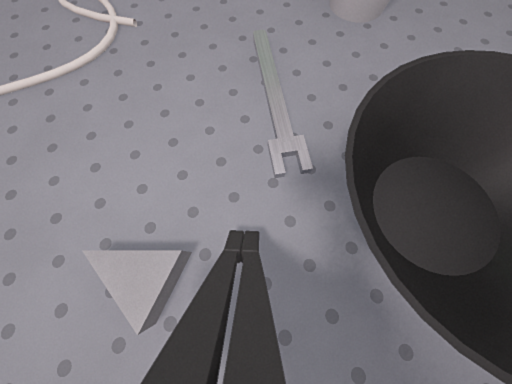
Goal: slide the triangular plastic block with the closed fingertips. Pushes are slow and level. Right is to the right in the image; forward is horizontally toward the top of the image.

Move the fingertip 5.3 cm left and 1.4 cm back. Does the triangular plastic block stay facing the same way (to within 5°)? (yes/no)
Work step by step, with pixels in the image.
The push goes from [244, 236] to [160, 258].
In the image, it goes mostly left.
The center of mass is at [143, 275].
The push's line passes above the center of mass.
Pushing left, above the center of mass, turns it counterclockwise.
Answer: no
